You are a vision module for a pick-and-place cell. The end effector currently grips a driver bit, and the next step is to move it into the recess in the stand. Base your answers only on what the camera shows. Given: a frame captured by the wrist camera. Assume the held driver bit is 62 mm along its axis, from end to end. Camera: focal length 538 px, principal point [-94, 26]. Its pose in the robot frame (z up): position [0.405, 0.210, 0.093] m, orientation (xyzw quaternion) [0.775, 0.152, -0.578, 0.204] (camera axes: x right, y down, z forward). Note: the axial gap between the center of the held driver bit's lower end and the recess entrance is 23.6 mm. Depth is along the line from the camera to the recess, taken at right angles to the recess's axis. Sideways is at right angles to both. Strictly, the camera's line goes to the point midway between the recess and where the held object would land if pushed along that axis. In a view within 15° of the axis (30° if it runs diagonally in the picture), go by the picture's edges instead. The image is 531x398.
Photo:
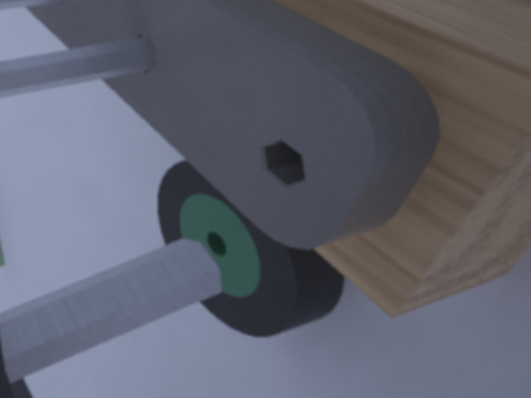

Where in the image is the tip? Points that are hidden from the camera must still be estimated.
[204, 263]

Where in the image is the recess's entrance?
[281, 163]

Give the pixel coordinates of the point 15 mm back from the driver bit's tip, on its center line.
[93, 309]

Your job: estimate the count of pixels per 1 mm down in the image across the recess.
7.6

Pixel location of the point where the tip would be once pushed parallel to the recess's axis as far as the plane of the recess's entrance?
[351, 218]

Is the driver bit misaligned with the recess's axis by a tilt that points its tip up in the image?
yes

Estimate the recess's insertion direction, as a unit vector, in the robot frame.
[0.00, 0.00, -1.00]

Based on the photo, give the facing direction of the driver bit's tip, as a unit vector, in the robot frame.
[0.00, 0.17, -0.99]

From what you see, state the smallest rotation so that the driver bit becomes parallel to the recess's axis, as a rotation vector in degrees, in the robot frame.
[-10, 0, 0]

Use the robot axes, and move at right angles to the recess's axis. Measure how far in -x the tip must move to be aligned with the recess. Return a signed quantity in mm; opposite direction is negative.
10.6

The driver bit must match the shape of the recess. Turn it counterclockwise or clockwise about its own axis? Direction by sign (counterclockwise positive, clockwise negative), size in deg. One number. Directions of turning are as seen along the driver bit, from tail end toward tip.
14

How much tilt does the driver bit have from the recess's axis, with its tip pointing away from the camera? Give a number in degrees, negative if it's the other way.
-8

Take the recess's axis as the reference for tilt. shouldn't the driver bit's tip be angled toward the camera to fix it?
no

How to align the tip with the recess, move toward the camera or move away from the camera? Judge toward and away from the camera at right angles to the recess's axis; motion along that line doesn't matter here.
away

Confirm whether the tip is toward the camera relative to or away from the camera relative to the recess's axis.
toward
